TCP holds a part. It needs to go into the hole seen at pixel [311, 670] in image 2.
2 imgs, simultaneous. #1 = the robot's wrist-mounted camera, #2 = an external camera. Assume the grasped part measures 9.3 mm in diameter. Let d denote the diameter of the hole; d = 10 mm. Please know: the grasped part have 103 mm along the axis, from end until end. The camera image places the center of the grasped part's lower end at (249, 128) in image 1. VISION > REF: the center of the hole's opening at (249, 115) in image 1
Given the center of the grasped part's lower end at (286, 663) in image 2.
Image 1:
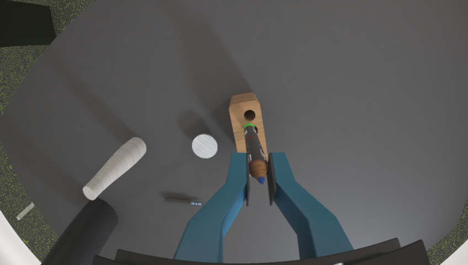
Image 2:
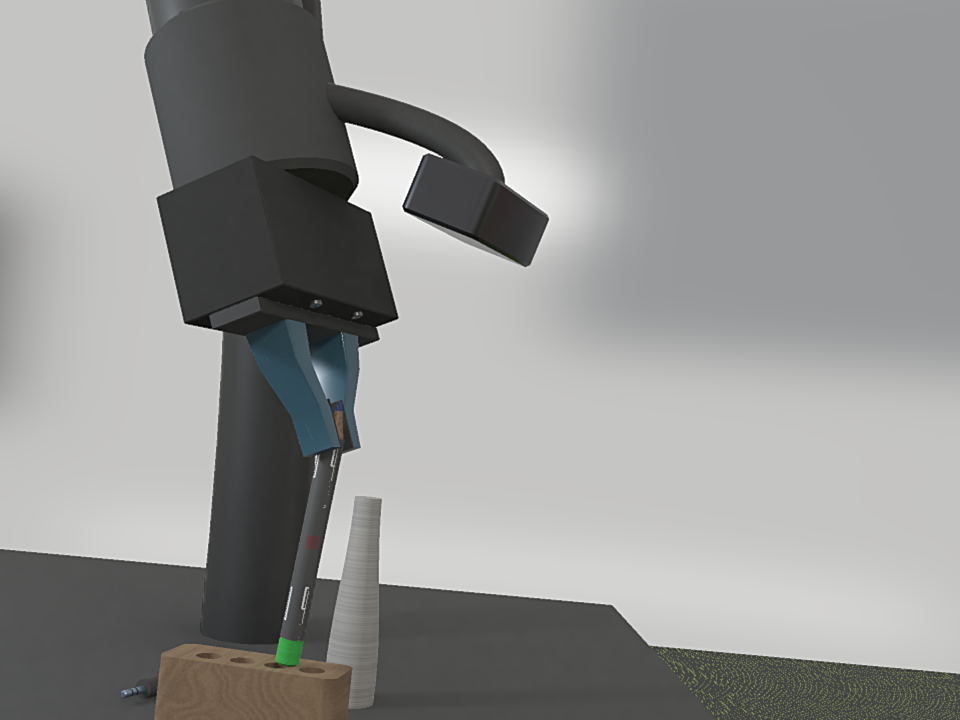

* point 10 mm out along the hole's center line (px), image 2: (314, 644)
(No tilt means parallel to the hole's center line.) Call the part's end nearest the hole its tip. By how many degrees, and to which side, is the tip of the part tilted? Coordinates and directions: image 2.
6° to the left
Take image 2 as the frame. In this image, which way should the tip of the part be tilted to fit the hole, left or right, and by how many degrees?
Right, 6 degrees
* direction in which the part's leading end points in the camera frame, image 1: [0.00, -0.21, 0.98]
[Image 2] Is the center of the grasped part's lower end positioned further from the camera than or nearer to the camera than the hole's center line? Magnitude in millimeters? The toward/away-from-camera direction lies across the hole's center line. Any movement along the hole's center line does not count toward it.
further, 5.8 mm
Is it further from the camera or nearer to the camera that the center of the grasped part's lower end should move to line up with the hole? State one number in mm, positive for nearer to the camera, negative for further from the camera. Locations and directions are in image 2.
5.8
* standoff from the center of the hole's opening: 0.6 mm
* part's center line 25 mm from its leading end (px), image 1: (250, 135)
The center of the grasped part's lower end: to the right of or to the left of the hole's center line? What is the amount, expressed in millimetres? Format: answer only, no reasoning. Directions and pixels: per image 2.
left, 9.8 mm
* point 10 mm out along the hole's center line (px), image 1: (250, 118)
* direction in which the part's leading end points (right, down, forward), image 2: [-0.20, 0.98, -0.02]
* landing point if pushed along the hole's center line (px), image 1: (249, 128)
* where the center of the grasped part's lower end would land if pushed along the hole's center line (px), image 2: (286, 665)
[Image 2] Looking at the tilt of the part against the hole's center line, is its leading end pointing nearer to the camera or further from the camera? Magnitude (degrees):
further, 3°
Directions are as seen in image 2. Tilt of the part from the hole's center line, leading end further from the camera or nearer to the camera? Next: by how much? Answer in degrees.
further, 3°
